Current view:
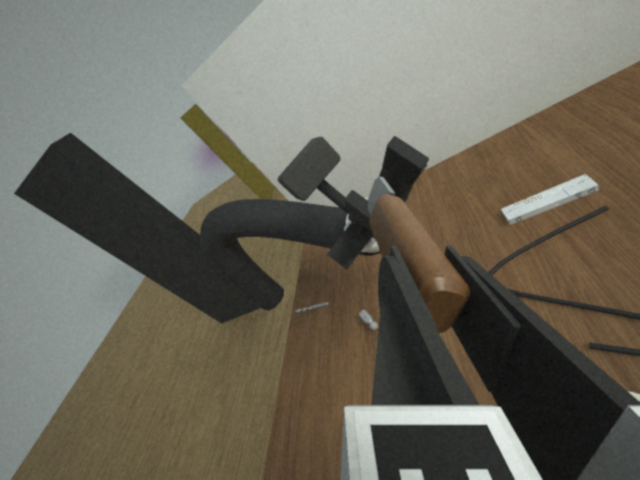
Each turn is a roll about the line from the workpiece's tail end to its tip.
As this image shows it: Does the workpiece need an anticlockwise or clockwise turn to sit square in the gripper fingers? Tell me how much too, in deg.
14° anticlockwise

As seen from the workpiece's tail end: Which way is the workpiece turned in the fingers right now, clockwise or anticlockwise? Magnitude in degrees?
14° clockwise

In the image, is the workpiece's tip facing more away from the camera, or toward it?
away
